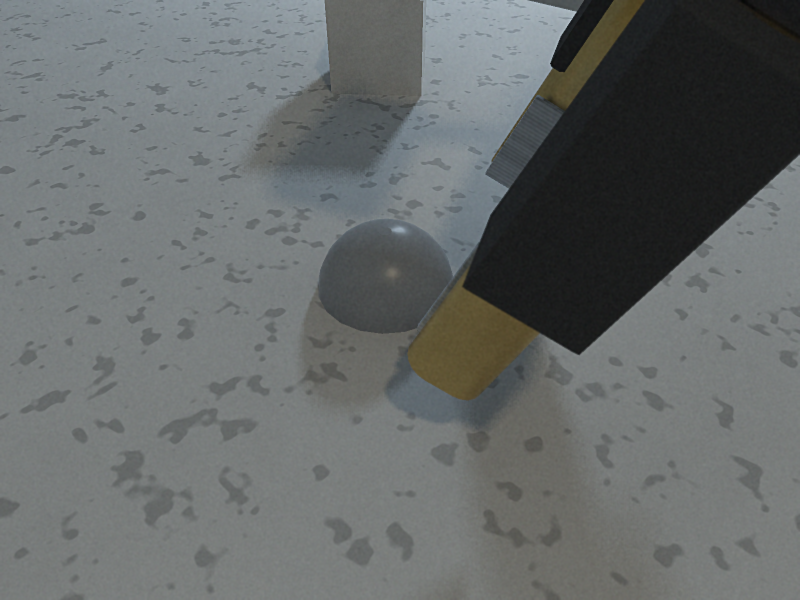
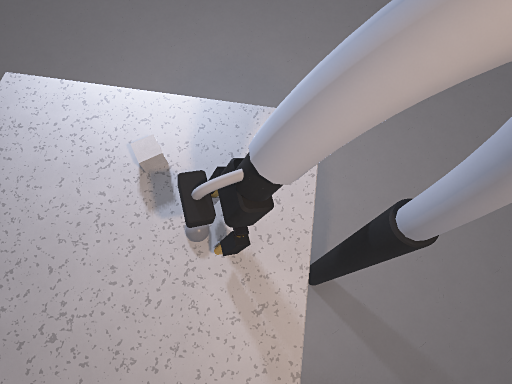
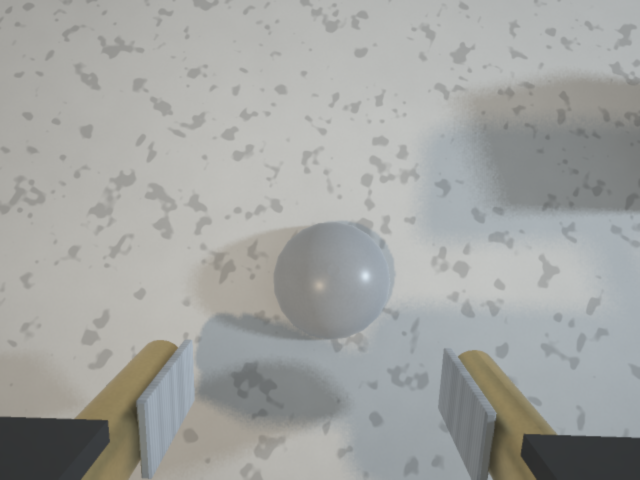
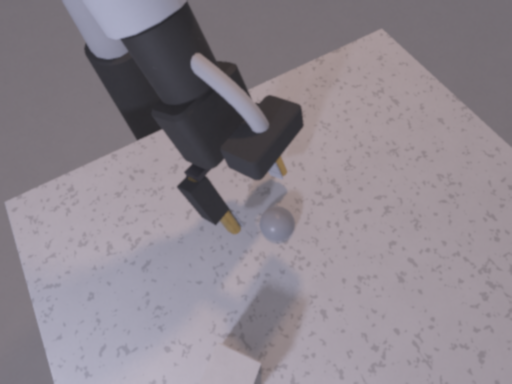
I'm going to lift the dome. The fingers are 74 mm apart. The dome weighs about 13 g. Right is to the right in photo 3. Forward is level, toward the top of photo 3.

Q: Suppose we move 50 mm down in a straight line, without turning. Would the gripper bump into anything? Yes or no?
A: Yes
